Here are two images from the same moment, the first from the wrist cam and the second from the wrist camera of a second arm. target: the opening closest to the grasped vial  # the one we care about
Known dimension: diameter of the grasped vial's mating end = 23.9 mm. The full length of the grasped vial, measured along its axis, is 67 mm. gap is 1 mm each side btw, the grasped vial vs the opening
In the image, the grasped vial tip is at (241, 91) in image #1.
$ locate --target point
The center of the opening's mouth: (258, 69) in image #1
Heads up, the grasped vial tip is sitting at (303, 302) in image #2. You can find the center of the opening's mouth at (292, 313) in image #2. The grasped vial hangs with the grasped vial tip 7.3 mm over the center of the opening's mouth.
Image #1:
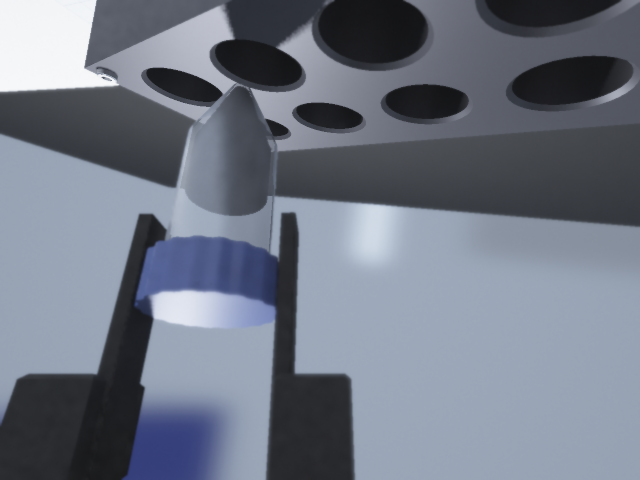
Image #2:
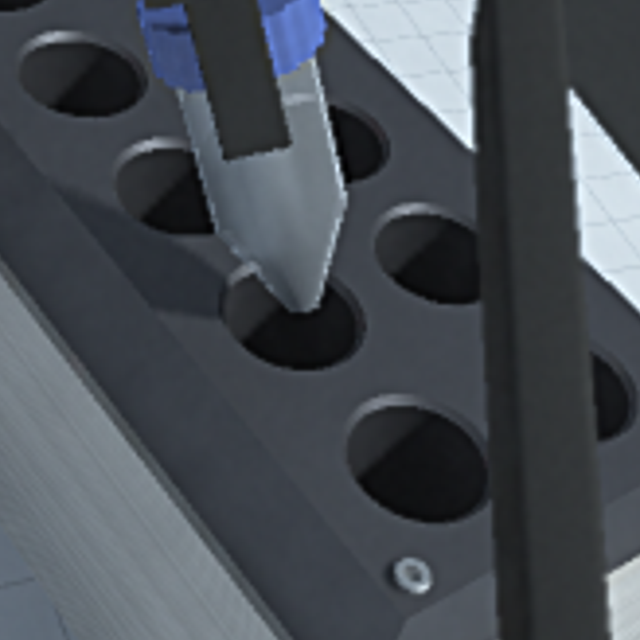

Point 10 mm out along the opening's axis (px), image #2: (304, 276)
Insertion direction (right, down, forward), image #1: [0.14, -0.99, 0.05]
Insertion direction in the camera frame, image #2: [-0.22, 0.77, 0.60]
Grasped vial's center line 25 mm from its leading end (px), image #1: (232, 157)
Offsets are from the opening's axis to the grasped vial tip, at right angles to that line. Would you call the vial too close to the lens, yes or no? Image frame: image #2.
Yes
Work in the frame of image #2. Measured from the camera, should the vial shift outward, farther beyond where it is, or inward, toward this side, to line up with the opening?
Outward
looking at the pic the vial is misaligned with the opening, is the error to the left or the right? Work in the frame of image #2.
to the right
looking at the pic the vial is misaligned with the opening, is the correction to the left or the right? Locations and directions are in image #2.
to the left
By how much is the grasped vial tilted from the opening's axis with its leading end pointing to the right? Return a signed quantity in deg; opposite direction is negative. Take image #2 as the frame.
25
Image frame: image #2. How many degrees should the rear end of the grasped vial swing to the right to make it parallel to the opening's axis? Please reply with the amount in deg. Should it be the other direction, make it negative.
25
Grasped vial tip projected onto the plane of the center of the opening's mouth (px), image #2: (294, 329)
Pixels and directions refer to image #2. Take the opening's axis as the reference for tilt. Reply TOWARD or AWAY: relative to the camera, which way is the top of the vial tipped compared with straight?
AWAY
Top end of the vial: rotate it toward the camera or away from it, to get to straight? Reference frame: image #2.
Toward
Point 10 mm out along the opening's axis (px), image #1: (253, 101)
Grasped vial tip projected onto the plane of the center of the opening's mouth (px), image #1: (245, 67)
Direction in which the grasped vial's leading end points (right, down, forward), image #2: [0.20, 0.84, 0.51]
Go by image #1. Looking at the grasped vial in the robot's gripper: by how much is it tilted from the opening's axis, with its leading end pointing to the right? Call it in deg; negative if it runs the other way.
-1
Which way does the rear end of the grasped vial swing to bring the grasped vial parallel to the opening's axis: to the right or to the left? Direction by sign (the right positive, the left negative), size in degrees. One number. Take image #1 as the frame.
-1
